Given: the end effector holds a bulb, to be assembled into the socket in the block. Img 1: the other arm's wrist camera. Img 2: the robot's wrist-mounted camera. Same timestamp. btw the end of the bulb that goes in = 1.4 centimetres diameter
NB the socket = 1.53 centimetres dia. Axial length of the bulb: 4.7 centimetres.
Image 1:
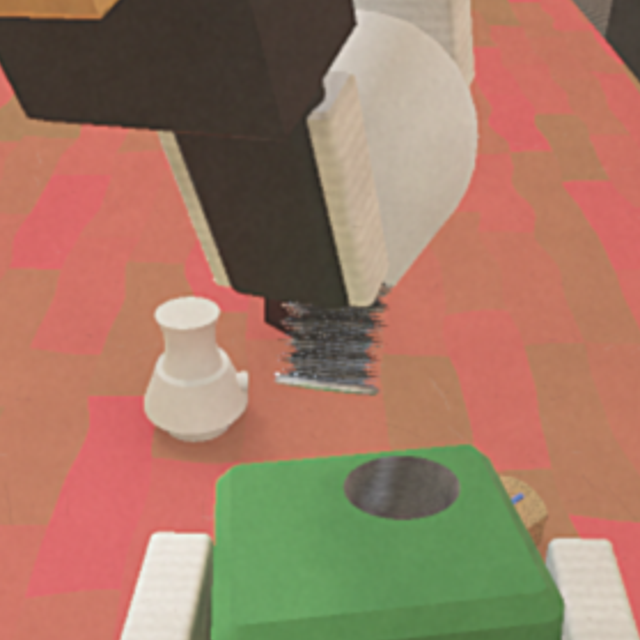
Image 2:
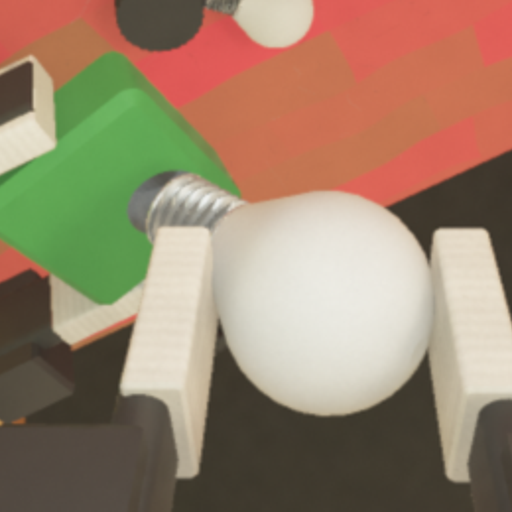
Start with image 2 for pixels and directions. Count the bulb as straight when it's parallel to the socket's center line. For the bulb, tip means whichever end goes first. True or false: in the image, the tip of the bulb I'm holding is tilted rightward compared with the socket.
False
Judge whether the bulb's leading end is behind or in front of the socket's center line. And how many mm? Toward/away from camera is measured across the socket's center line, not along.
9.7 mm in front
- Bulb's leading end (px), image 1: (326, 389)
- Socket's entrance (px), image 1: (401, 485)
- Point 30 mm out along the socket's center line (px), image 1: (401, 266)
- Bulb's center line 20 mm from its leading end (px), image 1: (345, 233)
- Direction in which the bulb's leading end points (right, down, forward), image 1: [-0.12, 0.99, -0.02]
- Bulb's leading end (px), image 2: (175, 210)
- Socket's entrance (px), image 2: (167, 203)
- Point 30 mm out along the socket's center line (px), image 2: (221, 318)
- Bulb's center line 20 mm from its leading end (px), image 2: (264, 262)
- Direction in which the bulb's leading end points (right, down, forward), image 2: [-0.78, -0.30, 0.55]
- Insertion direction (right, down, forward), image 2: [-0.42, -0.48, 0.77]
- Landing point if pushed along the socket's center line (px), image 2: (154, 165)
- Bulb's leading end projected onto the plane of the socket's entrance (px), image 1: (330, 477)
